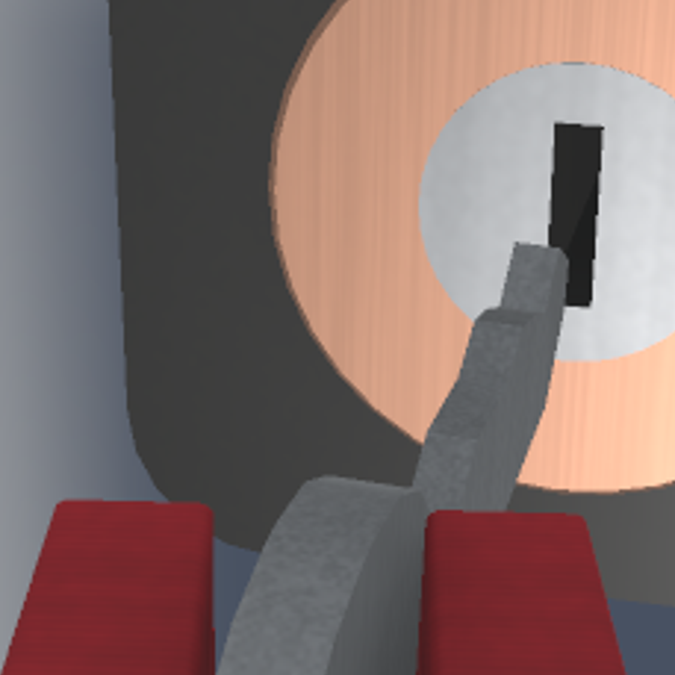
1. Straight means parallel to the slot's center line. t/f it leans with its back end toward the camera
false

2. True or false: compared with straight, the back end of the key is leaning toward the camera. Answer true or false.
false

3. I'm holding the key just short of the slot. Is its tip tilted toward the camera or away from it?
Toward the camera.

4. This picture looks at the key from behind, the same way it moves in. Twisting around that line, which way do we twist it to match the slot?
Counterclockwise.

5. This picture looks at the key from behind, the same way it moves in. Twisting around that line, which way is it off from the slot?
Clockwise.
